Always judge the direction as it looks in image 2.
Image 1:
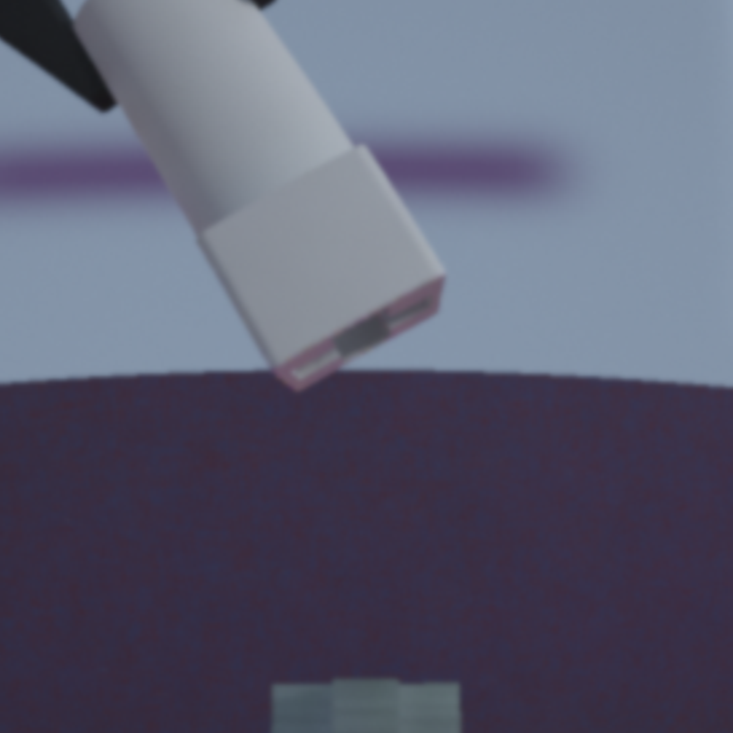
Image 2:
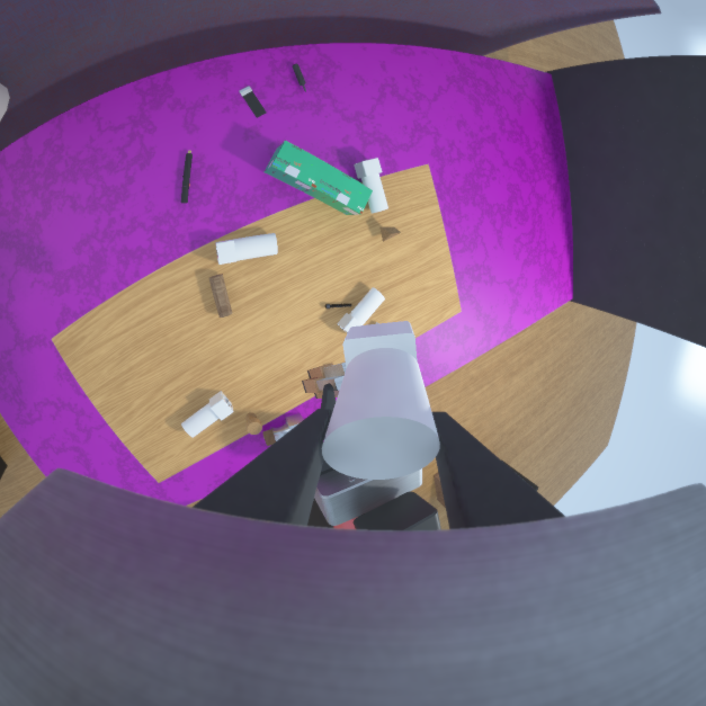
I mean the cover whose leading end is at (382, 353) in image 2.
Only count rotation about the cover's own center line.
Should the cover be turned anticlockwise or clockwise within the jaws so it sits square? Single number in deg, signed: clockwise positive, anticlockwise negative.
7
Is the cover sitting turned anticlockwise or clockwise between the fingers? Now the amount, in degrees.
7° anticlockwise
